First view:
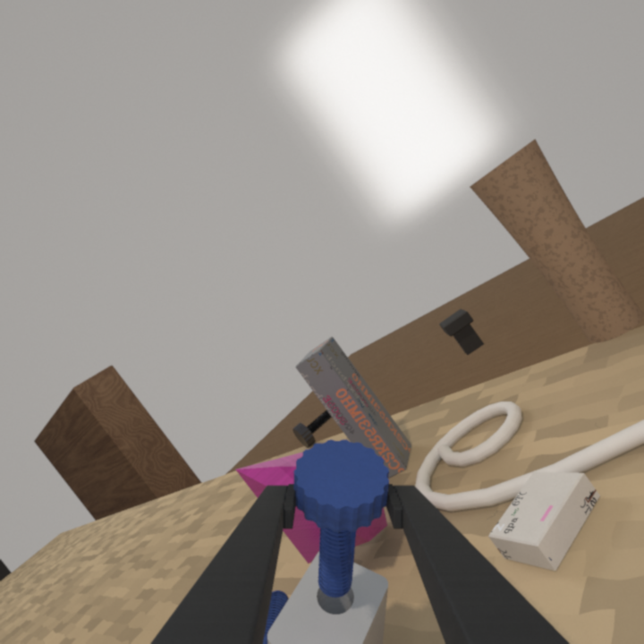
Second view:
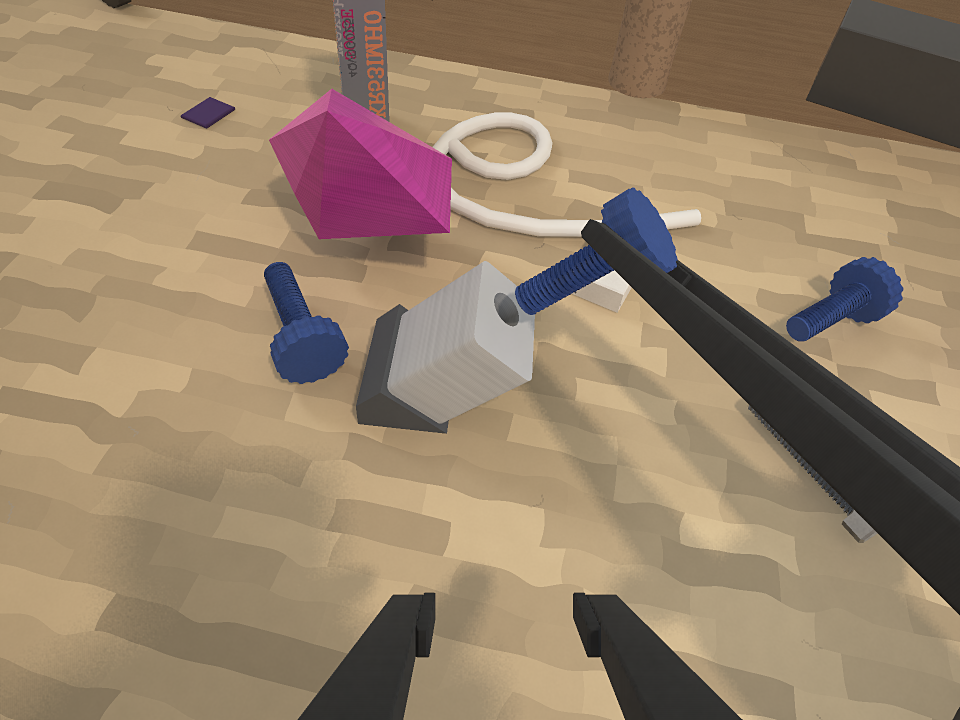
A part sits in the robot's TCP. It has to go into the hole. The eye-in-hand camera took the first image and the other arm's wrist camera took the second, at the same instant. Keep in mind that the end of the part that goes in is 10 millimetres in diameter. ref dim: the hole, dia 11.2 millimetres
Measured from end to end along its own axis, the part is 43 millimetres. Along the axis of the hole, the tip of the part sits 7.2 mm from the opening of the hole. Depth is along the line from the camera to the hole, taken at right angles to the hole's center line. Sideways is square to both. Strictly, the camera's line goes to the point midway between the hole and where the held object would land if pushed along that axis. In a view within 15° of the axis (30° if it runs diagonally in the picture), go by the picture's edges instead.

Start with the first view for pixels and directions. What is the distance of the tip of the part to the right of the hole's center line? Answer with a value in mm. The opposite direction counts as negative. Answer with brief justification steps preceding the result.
Tip at [334, 582], hole at [335, 596]
Gap along the axis ≈ 7.2 mm
Pushed straight in, it lands at [334, 598]
Its miss has a component of 0.7 px left
Scale that way ≈ 3.35 px/mm
Offset = 0.7 / 3.35 = 0.2 mm
Answer: -0.2

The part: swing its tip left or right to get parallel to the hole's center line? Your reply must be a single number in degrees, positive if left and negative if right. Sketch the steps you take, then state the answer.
Tip at [334, 582]
30 mm back along its center line: [339, 508]
If it were straight, that would be at [336, 508]
The difference has a component of 3.0 px right
At about 3.8 px/mm, that's 3.0 / 3.8 = 0.8 mm
Its back end leans asin(0.8 / 30) = 2° that way, so its tip points left
Answer: -2

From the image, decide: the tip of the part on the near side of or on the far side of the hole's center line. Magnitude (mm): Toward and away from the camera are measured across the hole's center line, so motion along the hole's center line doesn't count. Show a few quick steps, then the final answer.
The first view: tip at [334, 582], hole at [335, 596]
The second view: tip at [525, 300], hole at [506, 309]
Let g be the gap along the axis, d the offset away from the first view's camera, and s the offset to the right in the first view
s ≈ -0.2 mm
In the first view it looks 3.4 mm out along the axis: 0.55 g + 0.83 d = 3.4
In the second view it looks 5.9 mm out along the axis: 0.85 g + 0.24 d + 0.46 s = 5.9
Solving: g = 7.2 mm, d = -0.7 mm
Answer: Near side, 0.7 mm
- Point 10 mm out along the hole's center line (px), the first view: [335, 574]
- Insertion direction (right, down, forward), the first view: [0.00, 0.89, 0.45]
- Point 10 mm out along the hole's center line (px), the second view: [532, 294]
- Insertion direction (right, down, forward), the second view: [-0.72, 0.39, 0.58]
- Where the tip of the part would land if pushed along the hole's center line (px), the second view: [506, 311]

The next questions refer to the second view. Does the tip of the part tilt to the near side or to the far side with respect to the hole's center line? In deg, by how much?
Near side, 1°

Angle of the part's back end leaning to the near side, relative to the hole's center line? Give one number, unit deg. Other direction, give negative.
-1
